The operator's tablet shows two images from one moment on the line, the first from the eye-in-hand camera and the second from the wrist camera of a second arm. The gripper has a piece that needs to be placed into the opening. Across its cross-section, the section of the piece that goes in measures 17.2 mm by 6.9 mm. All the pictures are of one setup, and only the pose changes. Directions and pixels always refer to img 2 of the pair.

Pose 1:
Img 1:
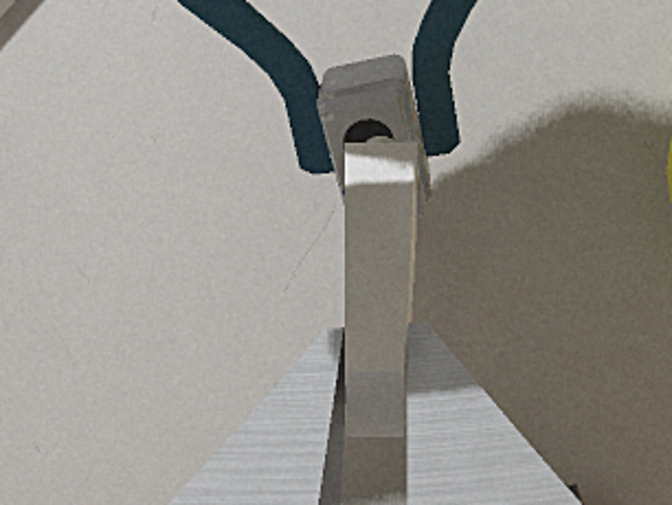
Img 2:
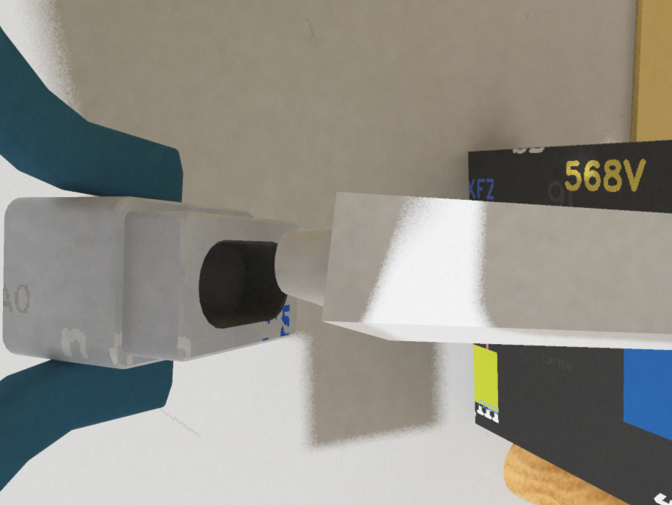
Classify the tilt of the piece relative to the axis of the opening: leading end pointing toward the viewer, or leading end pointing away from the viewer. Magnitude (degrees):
0.0°

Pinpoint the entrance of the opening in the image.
x=249, y=282

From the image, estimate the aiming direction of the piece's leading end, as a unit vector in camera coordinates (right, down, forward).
[-0.90, -0.04, 0.43]

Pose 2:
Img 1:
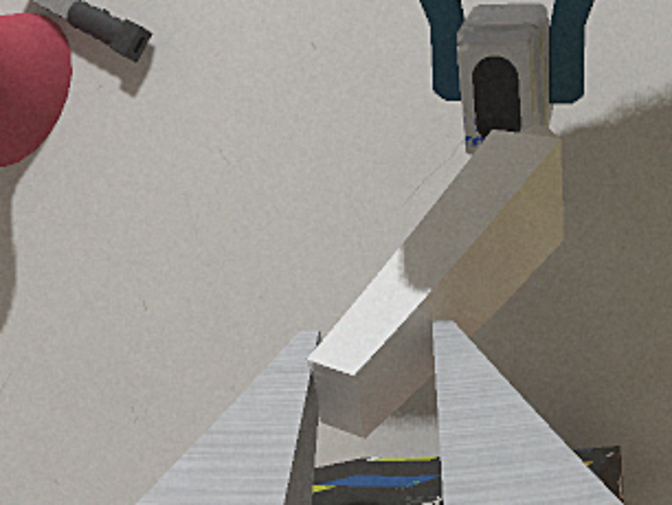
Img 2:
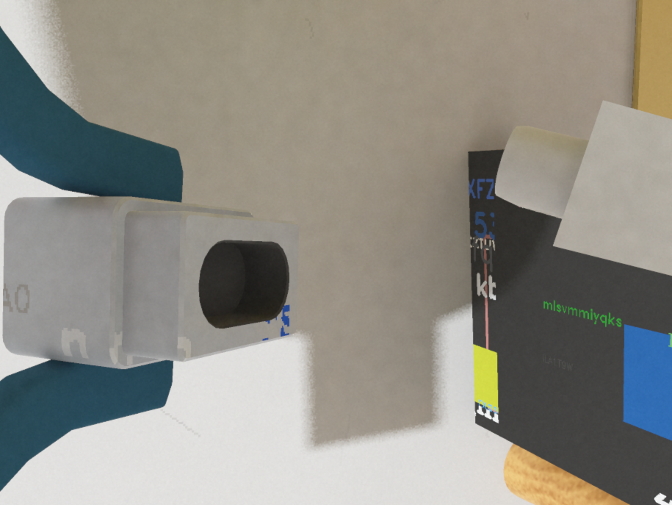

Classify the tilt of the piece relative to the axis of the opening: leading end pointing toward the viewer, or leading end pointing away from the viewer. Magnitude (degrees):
0.8° toward

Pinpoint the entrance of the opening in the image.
x=249, y=282

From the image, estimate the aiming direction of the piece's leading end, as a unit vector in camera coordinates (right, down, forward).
[-0.87, -0.31, 0.38]

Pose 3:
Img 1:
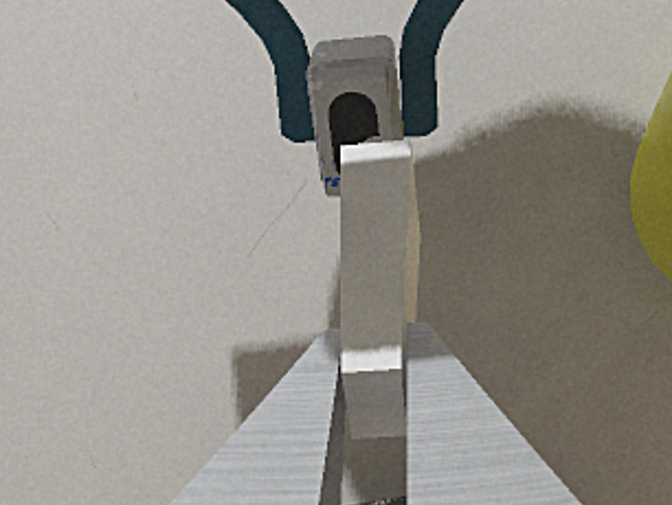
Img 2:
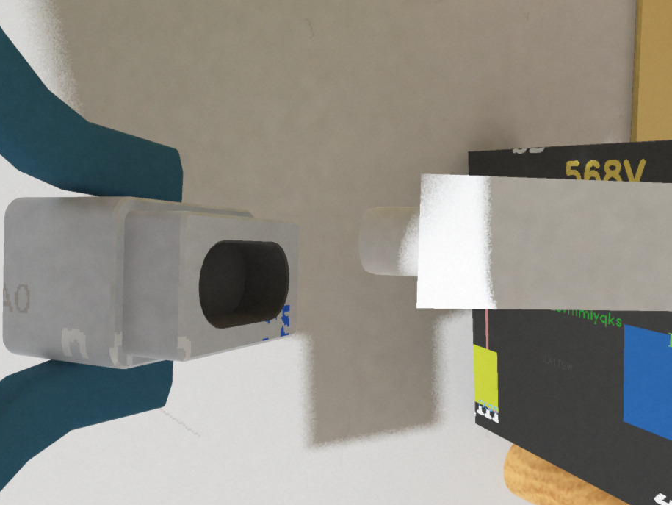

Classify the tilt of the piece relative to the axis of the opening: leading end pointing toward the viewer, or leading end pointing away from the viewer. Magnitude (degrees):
0.0°

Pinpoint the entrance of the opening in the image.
x=249, y=282

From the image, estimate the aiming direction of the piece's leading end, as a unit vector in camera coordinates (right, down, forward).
[-0.90, -0.04, 0.43]

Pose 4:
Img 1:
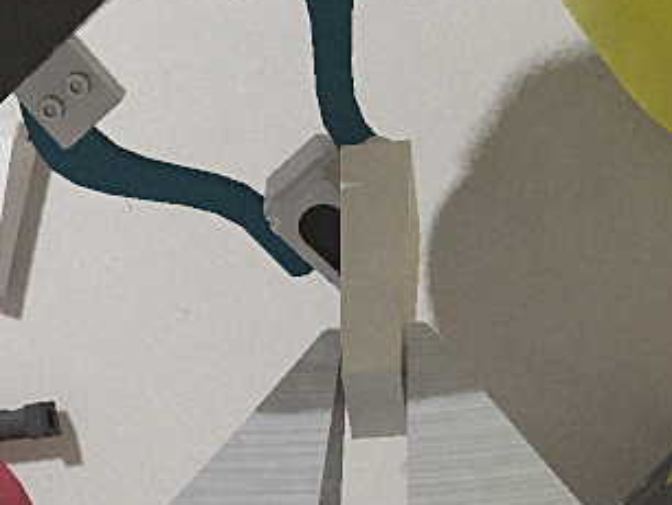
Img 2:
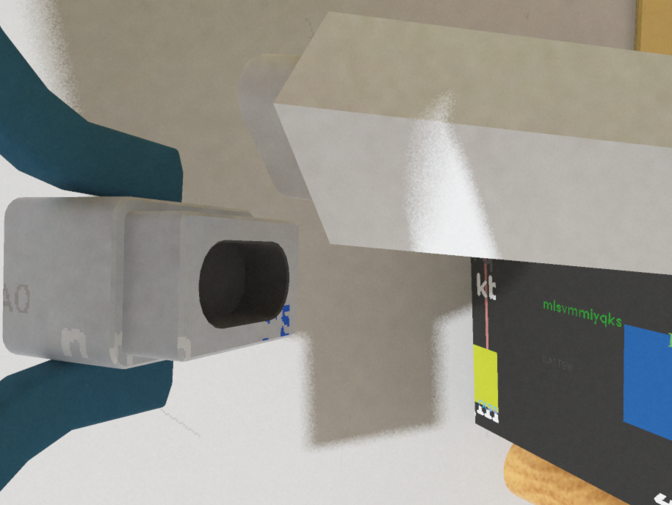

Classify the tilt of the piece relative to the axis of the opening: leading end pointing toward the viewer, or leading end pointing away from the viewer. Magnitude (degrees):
0.8° away

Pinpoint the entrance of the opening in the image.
x=249, y=282

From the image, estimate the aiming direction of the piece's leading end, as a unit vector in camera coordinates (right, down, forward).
[-0.89, -0.18, 0.42]

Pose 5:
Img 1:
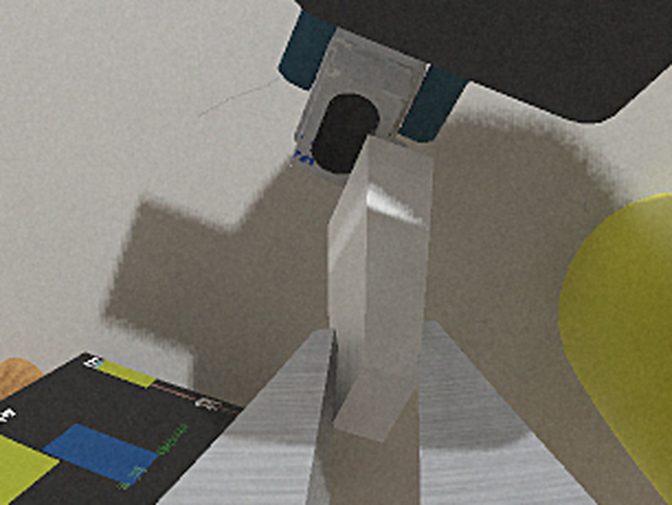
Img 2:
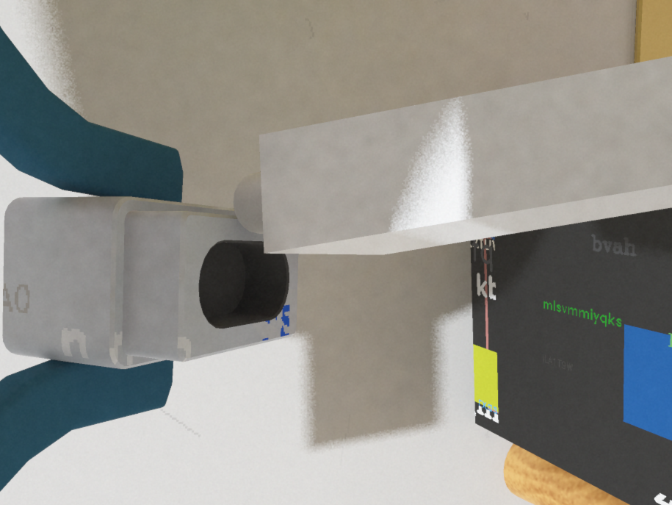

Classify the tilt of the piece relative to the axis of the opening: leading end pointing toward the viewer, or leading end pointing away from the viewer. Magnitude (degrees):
18.6° away

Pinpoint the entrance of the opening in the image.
x=249, y=282

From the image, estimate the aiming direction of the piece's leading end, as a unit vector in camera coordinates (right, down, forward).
[-0.72, 0.06, 0.69]
